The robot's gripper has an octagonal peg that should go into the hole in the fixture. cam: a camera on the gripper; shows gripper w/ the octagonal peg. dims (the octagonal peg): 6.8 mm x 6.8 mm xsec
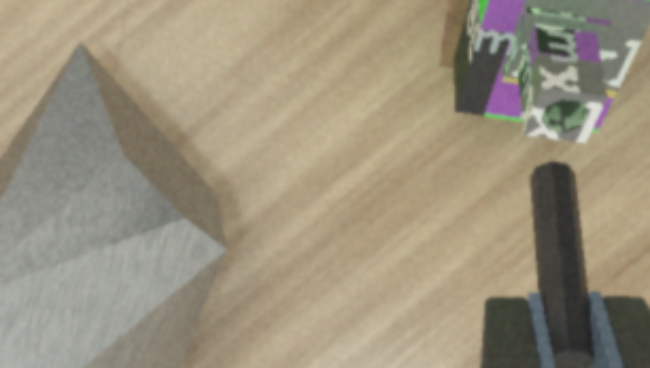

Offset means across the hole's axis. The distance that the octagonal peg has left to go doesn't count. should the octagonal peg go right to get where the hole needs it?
yes
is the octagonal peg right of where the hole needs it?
no
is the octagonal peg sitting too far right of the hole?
no
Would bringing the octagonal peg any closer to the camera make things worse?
Yes
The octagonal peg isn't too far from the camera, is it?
No, it isn't.
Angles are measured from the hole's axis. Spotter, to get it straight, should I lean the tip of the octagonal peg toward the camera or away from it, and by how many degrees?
Away from the camera, 2°
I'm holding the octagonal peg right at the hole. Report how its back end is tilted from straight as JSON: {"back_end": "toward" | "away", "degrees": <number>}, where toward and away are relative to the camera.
{"back_end": "away", "degrees": 2}
